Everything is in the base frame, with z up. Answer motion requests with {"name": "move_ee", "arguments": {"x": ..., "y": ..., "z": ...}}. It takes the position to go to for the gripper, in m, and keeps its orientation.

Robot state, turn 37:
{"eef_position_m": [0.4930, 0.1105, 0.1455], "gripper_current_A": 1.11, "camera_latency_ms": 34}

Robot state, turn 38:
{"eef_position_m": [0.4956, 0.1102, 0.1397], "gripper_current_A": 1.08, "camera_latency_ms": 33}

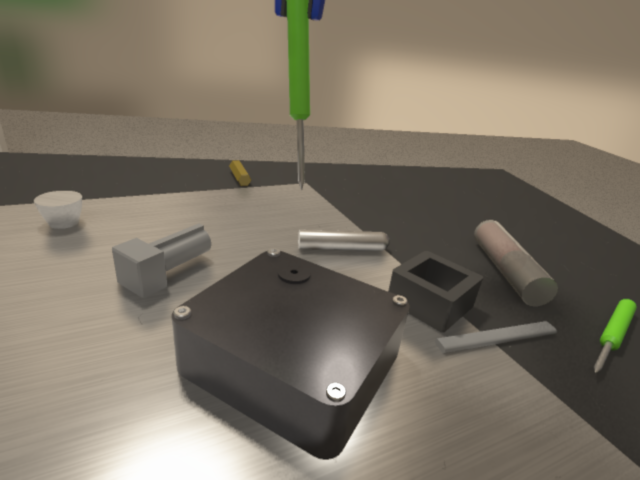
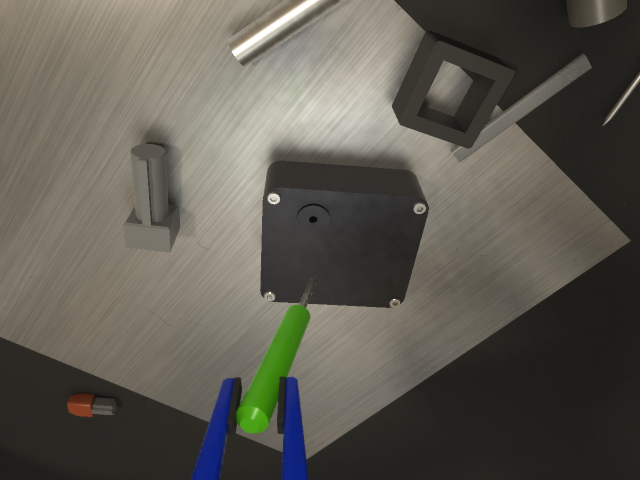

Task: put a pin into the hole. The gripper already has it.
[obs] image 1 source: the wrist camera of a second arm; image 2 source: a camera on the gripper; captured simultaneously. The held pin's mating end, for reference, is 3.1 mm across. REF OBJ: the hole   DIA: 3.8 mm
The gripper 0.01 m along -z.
{"name": "move_ee", "arguments": {"x": 0.4956, "y": 0.1102, "z": 0.1297}}
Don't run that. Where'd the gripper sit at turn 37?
[0.4930, 0.1105, 0.1455]
